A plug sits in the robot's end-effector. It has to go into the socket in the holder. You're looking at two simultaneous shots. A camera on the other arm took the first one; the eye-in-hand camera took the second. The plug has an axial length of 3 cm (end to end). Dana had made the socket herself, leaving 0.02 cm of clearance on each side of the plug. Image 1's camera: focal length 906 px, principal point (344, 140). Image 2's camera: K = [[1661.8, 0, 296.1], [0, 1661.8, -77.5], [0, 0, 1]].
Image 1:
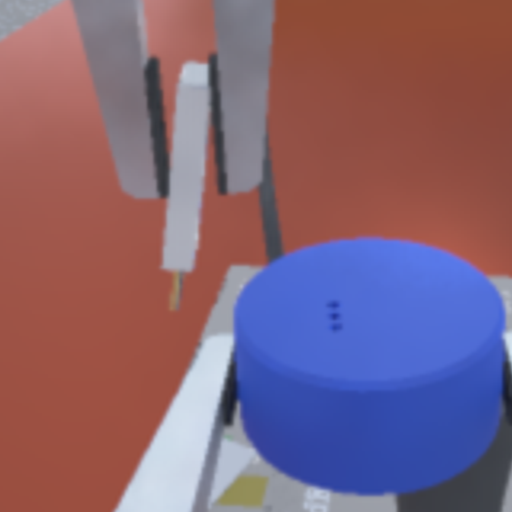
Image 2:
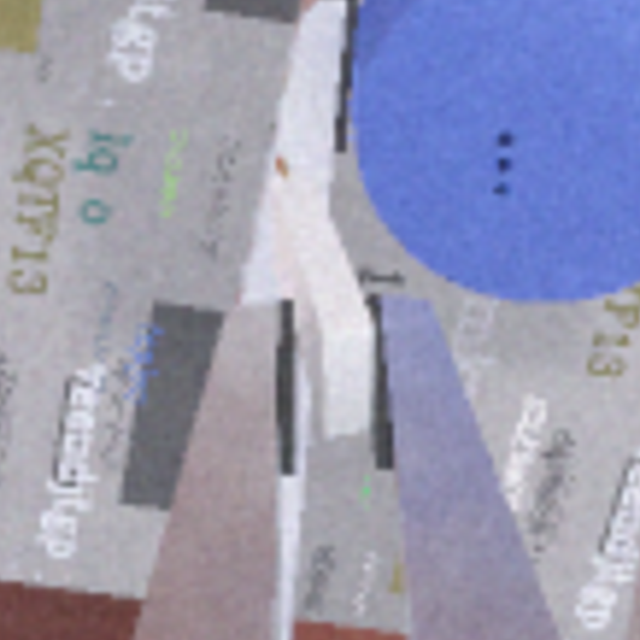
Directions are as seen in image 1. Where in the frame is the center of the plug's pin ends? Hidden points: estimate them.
(176, 297)
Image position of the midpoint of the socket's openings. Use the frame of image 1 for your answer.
(334, 315)
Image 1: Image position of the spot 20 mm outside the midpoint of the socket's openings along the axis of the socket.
(330, 172)
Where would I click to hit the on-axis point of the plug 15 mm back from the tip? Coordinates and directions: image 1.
(186, 189)
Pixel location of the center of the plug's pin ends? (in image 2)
(281, 187)
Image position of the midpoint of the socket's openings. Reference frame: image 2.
(503, 166)
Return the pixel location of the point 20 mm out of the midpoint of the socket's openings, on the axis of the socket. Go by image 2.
(535, 289)
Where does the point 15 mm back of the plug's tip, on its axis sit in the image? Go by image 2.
(312, 276)
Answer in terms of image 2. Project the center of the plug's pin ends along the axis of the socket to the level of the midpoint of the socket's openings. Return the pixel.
(281, 166)
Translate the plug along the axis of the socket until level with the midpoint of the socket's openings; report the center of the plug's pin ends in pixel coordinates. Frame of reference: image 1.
(179, 323)
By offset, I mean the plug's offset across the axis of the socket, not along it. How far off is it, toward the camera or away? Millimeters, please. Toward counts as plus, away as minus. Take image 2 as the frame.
+2.7 mm
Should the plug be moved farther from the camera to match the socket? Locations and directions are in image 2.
Yes
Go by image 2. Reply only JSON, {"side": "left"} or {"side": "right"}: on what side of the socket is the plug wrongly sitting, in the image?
{"side": "left"}
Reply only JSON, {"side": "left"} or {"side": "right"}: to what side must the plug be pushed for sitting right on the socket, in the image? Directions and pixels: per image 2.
{"side": "right"}
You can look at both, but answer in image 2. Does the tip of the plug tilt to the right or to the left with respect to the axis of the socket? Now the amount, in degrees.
10° left
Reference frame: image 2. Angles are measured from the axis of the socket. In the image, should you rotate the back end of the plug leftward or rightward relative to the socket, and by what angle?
Leftward, 10°
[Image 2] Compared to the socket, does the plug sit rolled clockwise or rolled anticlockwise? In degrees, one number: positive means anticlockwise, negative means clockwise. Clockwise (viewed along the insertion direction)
1
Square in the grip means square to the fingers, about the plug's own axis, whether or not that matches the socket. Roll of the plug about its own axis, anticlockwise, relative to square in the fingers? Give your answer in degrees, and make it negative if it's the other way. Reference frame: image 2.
-2
